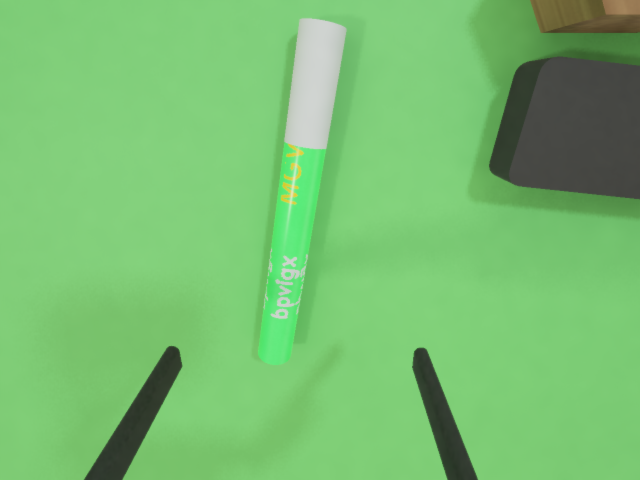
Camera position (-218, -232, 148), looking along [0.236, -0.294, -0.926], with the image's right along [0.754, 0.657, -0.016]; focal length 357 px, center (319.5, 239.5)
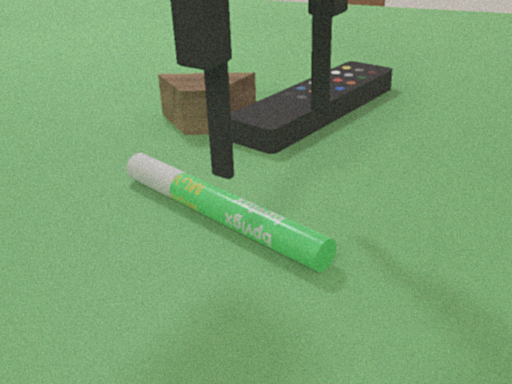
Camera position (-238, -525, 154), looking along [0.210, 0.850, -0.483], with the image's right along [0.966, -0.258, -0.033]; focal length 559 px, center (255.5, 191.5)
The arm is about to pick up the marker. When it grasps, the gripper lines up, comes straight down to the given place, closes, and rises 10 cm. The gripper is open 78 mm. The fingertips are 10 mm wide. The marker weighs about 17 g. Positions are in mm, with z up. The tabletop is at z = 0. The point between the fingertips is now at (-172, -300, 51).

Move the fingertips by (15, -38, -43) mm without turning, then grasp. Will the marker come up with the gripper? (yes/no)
no
